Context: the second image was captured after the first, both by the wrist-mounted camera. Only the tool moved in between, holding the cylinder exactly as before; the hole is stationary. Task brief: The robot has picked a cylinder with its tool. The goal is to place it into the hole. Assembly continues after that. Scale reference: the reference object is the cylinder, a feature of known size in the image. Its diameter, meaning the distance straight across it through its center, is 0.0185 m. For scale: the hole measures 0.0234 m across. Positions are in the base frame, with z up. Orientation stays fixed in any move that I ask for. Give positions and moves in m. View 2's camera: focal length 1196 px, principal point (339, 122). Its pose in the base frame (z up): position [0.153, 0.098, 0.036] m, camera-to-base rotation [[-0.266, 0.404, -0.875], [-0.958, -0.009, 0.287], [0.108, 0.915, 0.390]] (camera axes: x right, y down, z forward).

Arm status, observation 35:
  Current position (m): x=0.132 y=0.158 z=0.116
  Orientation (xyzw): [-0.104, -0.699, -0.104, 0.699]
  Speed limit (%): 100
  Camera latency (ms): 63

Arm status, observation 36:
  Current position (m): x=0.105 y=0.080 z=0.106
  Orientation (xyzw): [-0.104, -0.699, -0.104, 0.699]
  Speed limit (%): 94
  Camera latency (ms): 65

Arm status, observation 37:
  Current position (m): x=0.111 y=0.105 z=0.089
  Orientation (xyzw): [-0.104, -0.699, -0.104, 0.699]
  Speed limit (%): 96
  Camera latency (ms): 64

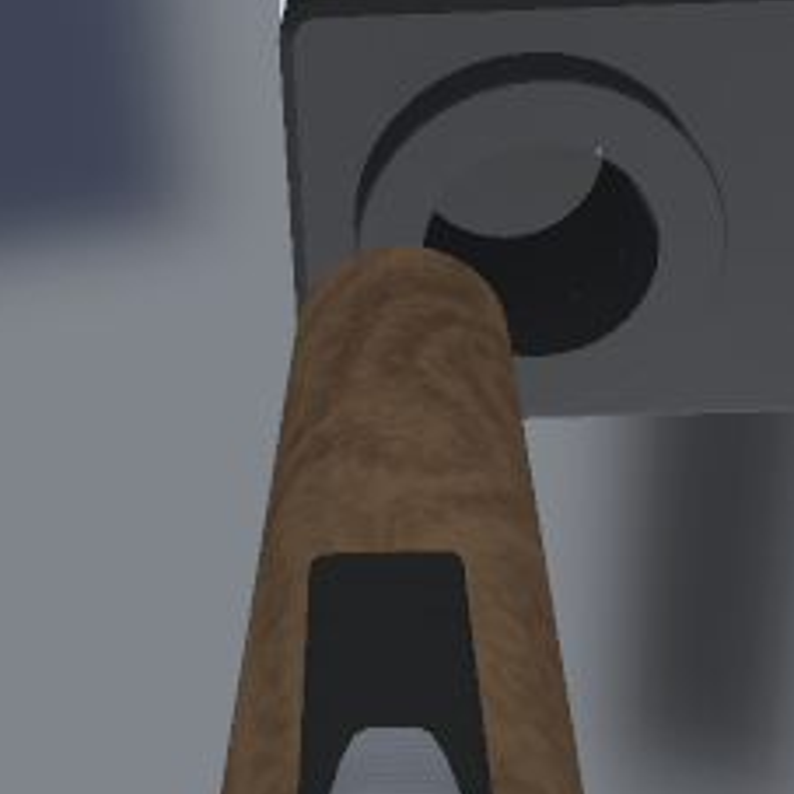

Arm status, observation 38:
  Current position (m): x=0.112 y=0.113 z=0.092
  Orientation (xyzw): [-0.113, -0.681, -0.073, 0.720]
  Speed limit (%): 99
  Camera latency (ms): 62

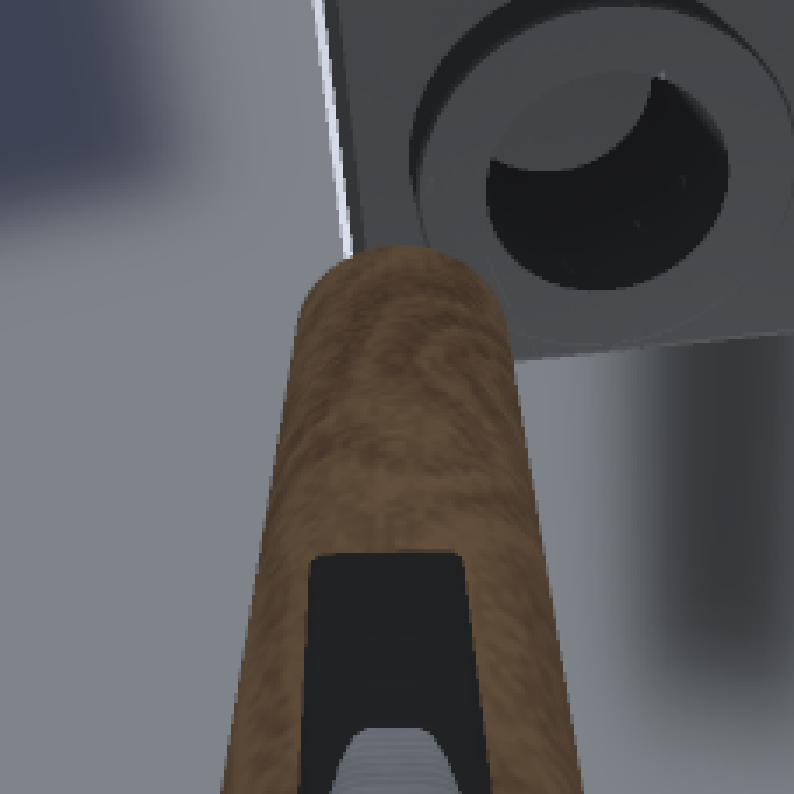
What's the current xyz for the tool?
x=0.112 y=0.113 z=0.092

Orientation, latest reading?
[-0.113, -0.681, -0.073, 0.720]

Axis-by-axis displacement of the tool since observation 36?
x=0.007 y=0.033 z=-0.014

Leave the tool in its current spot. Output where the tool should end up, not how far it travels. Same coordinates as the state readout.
x=0.112 y=0.113 z=0.092
